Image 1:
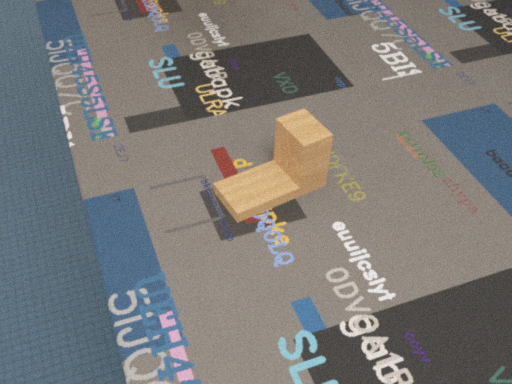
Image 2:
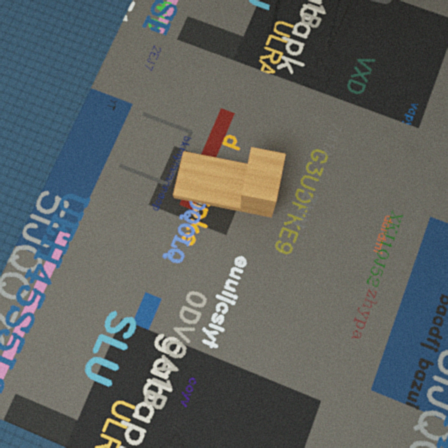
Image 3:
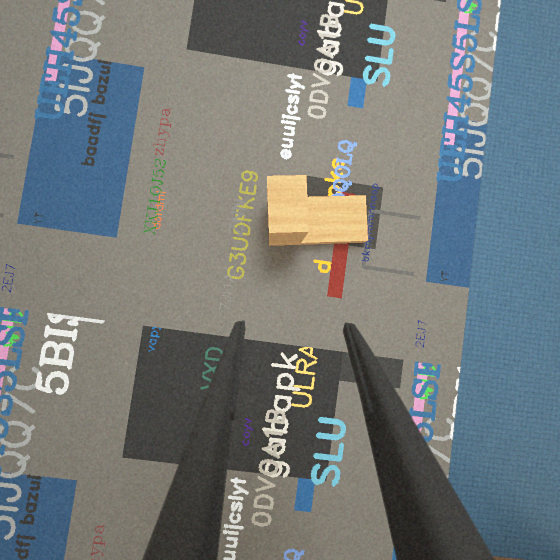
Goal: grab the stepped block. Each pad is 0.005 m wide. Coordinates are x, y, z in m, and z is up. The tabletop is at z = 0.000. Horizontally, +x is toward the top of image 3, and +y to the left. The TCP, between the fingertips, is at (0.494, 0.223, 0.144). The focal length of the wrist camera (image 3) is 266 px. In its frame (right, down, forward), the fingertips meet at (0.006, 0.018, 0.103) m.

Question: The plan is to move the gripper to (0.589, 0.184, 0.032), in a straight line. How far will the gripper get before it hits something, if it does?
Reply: About 0.116 m

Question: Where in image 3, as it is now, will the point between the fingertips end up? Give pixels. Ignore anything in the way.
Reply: (328, 190)

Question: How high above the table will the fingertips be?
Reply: 0.032 m
